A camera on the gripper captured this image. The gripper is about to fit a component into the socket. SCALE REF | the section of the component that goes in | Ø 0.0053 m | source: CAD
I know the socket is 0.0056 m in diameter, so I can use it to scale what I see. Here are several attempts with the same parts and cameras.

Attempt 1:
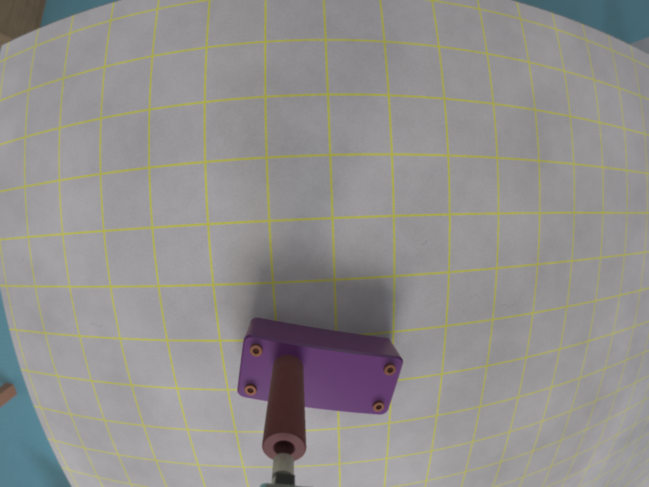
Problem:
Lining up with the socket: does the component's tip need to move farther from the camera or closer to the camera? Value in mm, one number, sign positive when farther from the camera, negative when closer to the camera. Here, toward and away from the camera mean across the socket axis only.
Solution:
0.0
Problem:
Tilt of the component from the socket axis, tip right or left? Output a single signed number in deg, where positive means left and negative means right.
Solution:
0
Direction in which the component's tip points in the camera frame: [-0.07, -0.13, 0.99]
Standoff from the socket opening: 4.7 mm

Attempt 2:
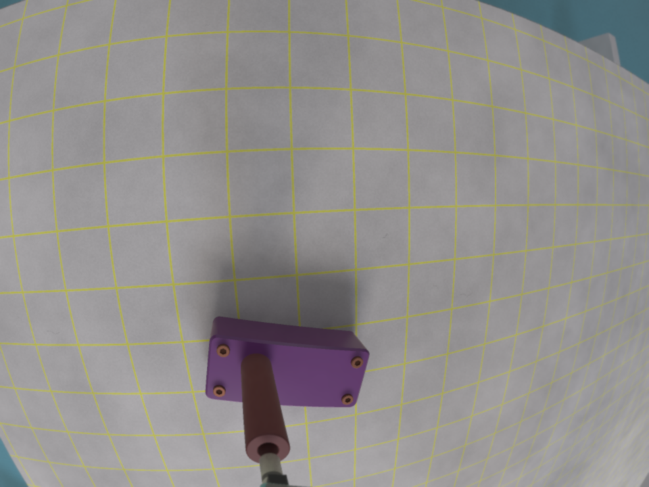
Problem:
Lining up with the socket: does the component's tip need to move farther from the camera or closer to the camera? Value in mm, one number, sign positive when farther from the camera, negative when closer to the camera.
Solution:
0.1
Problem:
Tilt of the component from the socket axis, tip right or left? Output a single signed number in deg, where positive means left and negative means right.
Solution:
0
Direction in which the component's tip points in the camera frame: [-0.24, -0.16, 0.96]
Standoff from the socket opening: 3.9 mm

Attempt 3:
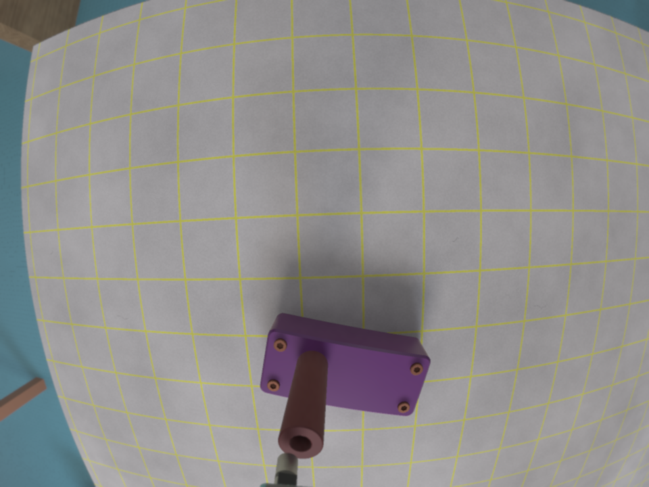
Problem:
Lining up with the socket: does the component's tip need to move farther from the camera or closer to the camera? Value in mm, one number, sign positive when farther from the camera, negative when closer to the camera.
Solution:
-3.6
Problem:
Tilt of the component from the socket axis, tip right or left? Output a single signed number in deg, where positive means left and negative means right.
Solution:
3
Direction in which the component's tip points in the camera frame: [-0.02, -0.13, 0.99]
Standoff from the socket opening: 3.1 mm

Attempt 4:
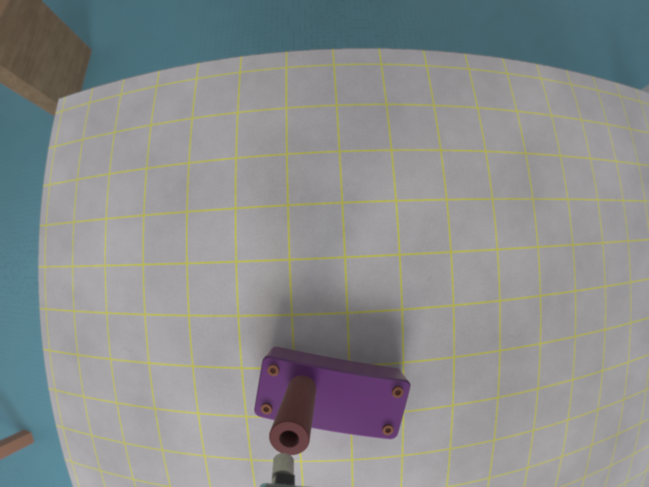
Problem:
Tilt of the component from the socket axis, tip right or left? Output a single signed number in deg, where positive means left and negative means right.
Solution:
8
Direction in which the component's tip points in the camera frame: [-0.07, -0.13, 0.99]
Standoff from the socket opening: 12.5 mm

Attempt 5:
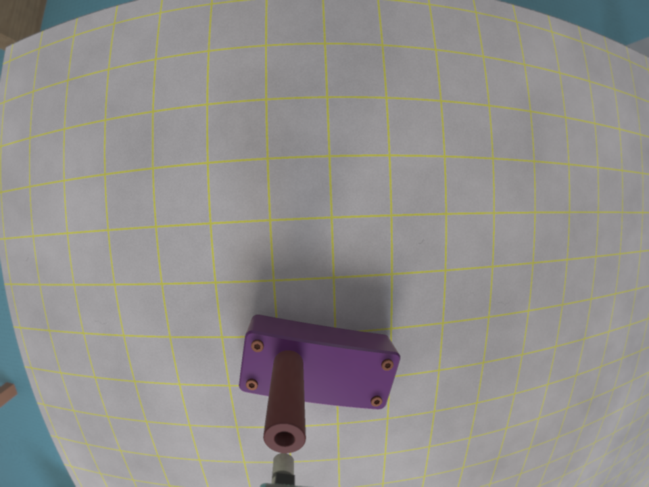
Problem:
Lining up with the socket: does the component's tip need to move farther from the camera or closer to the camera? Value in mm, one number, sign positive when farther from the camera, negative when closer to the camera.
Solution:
0.0
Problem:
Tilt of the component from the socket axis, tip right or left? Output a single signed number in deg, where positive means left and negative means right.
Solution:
0
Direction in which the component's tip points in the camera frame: [-0.07, -0.13, 0.99]
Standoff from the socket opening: 8.7 mm

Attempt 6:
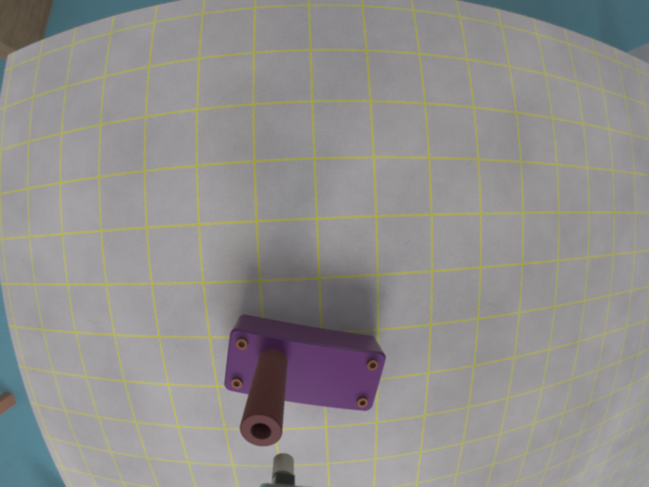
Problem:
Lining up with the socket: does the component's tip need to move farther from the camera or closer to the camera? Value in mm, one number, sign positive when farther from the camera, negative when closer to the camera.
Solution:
-1.8
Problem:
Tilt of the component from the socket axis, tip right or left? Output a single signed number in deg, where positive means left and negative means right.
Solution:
1
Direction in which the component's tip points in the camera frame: [-0.07, -0.13, 0.99]
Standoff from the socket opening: 9.1 mm

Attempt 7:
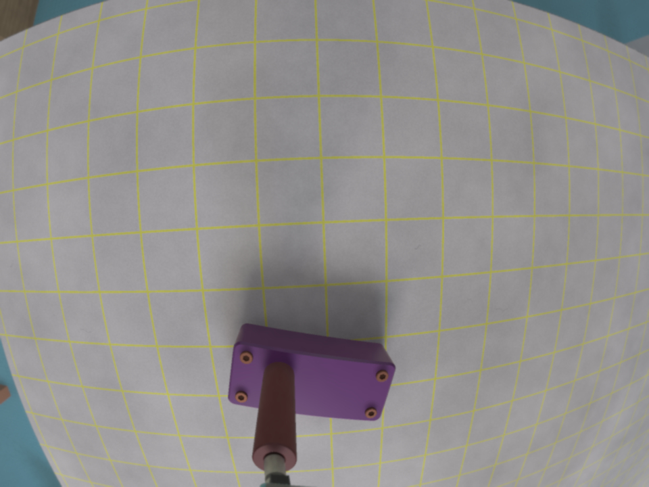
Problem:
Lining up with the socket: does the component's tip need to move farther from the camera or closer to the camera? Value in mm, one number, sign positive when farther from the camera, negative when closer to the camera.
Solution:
1.5
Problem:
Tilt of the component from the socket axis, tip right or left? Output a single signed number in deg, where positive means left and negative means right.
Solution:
5
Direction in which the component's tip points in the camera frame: [-0.18, -0.13, 0.97]
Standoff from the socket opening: 2.3 mm
